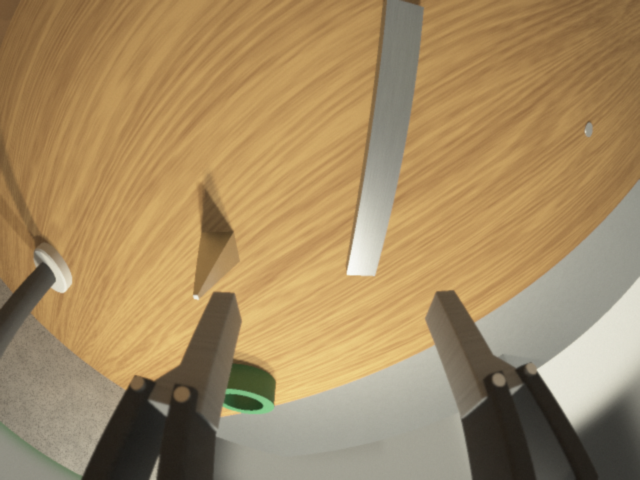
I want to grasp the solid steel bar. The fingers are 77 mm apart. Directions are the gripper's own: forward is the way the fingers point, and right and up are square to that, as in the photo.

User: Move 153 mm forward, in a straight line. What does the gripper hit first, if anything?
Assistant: The solid steel bar

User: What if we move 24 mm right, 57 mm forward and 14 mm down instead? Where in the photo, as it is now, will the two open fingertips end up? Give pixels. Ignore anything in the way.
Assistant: [303, 255] and [426, 255]

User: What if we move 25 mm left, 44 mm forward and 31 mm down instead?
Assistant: [223, 288] and [350, 290]

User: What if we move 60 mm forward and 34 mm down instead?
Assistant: [267, 276] and [385, 276]

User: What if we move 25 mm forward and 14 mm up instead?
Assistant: [246, 243] and [419, 245]

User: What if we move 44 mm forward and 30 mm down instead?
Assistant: [263, 289] and [391, 289]

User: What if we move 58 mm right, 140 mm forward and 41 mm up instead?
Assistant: [350, 137] and [438, 145]

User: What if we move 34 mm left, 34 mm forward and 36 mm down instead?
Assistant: [207, 304] and [336, 308]

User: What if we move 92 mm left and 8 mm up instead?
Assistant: [76, 277] and [199, 291]
